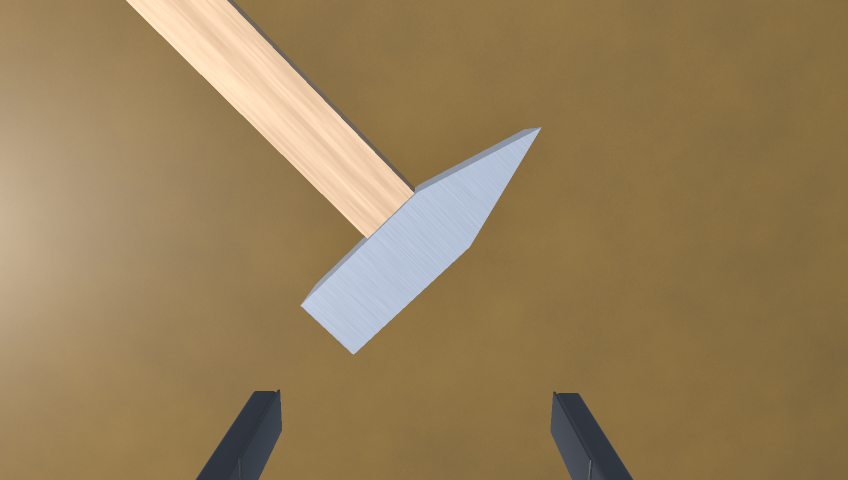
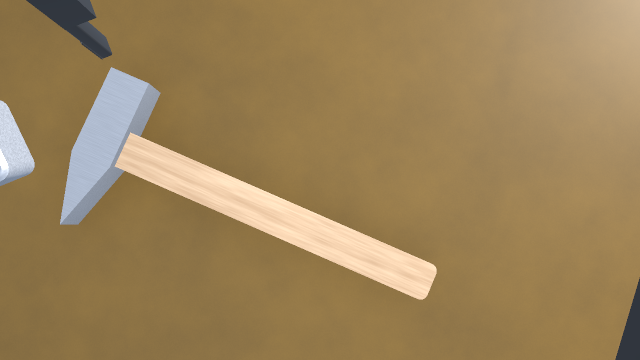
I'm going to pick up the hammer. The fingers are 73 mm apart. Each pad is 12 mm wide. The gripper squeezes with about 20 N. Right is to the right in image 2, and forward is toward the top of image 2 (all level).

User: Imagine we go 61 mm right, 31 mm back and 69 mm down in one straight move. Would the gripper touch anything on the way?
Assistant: Yes
